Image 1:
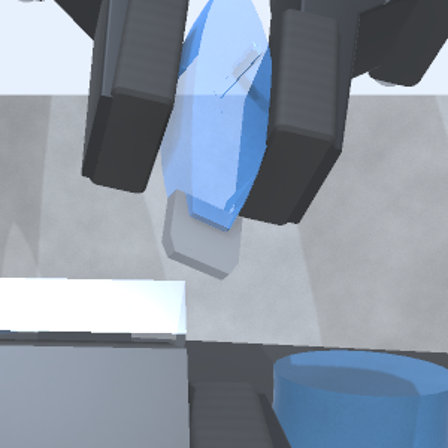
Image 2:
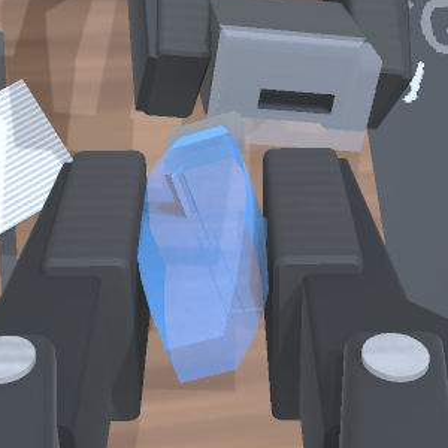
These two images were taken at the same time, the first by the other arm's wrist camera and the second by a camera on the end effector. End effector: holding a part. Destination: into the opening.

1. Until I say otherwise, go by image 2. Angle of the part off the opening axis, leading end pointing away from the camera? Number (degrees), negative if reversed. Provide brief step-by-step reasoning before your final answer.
Leading end at (206, 125)
30 mm back along its center line: (203, 264)
If it were straight, that would be at (243, 268)
The difference has a component of 15.5 px toward the camera
At about 8.69 px/mm, that's 15.5 / 8.69 = 1.8 mm
Its tail end leans asin(1.8 / 30) = 3° that way, so its leading end points away from the camera
=> +3
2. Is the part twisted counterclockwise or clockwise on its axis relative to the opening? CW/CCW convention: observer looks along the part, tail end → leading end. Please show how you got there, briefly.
Across its leading end, its midline runs from (178, 133) to (234, 116)
Matched to the opening, that would run from (177, 121) to (235, 128)
So it's rolled about 26° counterclockwise
=> counterclockwise
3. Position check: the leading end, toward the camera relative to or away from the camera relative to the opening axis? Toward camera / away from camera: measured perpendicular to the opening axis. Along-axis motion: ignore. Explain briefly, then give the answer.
Image 2: leading end at (206, 125), opening at (296, 101)
Image 1: leading end at (198, 266), opening at (85, 313)
Let g be the gap along the axis, d the offset away from image 2's camera, and s the offset to the right in image 2
s ≈ -11.6 mm
In image 2 it looks -2.0 mm out along the axis: 0.47 g + 0.88 d + 0.09 s = -2.0
In image 1 it looks 5.8 mm out along the axis: 0.85 g - 0.48 d + 0.23 s = 5.8
Solving: g = 7.2 mm, d = -4.9 mm
=> toward
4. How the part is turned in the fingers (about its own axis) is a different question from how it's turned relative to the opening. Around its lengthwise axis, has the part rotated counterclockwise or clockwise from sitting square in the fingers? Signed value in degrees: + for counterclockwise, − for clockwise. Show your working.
Across its leading end, its midline runs from (178, 133) to (234, 116)
Square in the fingers, that would run from (176, 125) to (236, 124)
So it's rolled about 17° counterclockwise
=> +17
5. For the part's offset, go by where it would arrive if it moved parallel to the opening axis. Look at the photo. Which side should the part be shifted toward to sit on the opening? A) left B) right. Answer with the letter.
B
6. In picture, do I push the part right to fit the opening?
Yes
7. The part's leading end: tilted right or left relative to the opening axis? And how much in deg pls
right, 6°
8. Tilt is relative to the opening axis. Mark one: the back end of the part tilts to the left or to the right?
left
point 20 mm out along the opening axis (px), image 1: (89, 171)
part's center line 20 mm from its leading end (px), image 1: (214, 133)
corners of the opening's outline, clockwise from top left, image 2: (260, 88), (335, 94), (330, 114), (257, 108)
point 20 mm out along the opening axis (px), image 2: (331, 178)
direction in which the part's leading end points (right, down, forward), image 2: [0.03, -0.46, 0.89]
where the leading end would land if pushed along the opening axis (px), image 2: (200, 100)
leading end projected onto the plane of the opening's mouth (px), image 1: (200, 319)
